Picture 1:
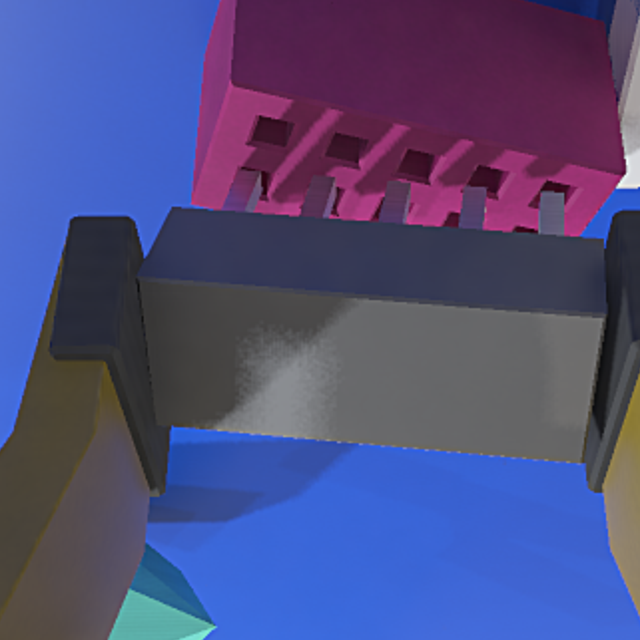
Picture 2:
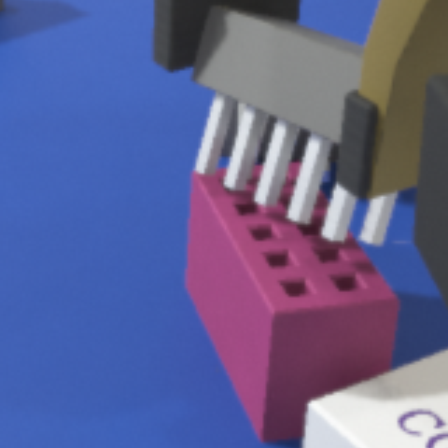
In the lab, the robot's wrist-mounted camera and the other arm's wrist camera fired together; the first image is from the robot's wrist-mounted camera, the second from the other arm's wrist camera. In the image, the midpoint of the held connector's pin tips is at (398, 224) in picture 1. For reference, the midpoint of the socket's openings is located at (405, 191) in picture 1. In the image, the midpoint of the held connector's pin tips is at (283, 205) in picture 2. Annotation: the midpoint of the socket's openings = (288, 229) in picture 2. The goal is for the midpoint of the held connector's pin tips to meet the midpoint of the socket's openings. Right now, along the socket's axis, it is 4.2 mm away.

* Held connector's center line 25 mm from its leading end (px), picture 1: (368, 360)
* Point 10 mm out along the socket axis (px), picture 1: (408, 263)
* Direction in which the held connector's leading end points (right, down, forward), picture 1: [0.13, -0.60, 0.79]
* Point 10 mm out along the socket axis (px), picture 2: (293, 174)
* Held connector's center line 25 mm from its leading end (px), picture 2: (327, 53)
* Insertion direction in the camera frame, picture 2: [-0.01, 0.89, 0.46]
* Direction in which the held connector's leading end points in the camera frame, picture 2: [-0.25, 0.95, 0.18]
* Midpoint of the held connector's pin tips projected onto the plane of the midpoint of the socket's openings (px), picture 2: (281, 228)
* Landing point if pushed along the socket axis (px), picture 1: (397, 194)

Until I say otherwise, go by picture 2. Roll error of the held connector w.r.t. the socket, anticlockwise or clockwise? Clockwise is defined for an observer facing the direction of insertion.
Anticlockwise

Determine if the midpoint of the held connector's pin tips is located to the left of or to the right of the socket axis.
Left

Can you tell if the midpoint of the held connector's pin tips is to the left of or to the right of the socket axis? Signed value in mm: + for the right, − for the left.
-1.1

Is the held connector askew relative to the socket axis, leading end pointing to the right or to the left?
Left

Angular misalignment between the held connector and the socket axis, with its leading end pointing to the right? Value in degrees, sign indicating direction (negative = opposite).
-10

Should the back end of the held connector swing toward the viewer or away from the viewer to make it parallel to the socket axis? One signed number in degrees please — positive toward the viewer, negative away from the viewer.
19

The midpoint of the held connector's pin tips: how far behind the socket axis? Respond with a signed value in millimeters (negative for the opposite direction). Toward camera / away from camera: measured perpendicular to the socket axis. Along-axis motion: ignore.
0.3

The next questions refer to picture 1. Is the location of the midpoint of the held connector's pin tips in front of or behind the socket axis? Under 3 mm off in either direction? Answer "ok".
ok

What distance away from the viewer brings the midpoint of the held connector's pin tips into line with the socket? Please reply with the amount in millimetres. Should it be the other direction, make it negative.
-0.6
